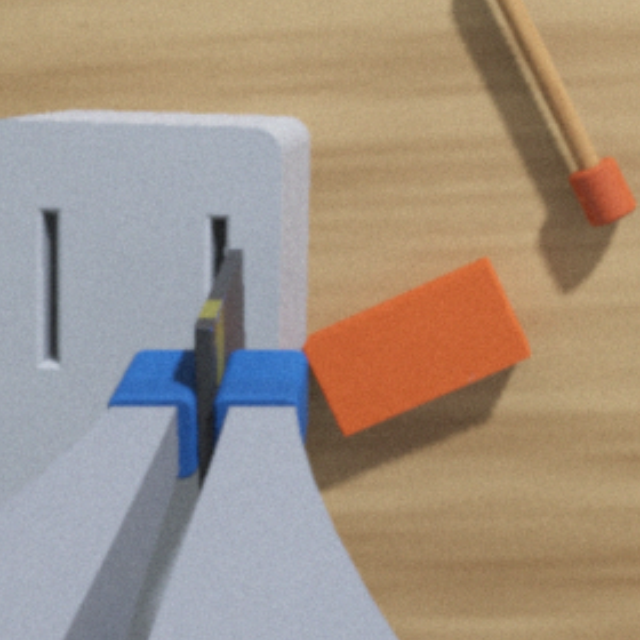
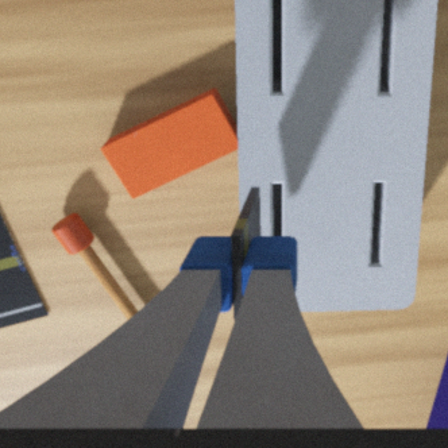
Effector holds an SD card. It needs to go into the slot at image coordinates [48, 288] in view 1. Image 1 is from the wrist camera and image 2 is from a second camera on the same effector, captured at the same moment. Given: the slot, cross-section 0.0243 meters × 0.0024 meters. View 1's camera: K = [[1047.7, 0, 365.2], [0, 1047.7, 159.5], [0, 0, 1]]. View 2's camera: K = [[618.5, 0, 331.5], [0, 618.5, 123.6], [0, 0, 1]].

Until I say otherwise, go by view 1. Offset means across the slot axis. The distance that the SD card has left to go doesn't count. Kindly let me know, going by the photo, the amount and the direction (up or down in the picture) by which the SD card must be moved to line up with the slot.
Up, 3.5 mm
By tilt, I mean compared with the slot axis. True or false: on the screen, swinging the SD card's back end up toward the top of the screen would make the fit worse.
False
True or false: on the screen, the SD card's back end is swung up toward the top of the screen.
False
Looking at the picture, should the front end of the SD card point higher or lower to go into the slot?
lower
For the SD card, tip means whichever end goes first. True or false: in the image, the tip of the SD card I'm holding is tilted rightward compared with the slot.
False
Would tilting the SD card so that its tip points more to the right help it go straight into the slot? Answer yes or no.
yes
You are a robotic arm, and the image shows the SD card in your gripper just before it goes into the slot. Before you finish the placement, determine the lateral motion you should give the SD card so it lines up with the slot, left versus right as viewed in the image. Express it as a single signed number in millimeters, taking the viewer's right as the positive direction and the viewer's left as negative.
-32.0 mm
